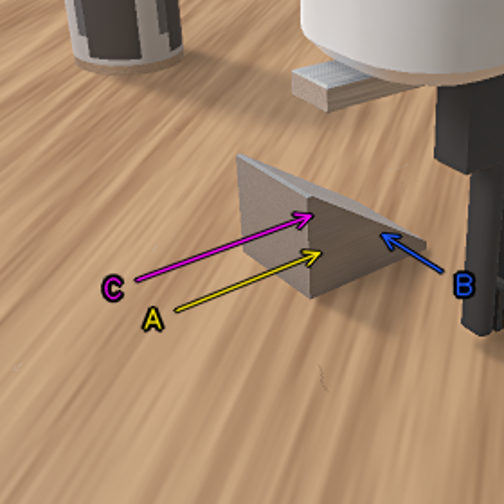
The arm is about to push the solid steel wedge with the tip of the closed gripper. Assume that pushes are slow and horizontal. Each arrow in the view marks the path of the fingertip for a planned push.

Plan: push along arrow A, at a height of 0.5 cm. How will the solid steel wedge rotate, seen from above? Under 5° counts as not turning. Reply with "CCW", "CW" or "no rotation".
CCW
